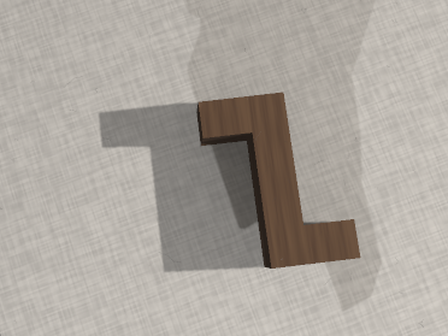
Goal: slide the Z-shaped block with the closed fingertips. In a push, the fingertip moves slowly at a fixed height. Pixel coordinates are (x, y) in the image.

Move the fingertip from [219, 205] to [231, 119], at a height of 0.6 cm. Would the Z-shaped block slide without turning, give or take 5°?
No.
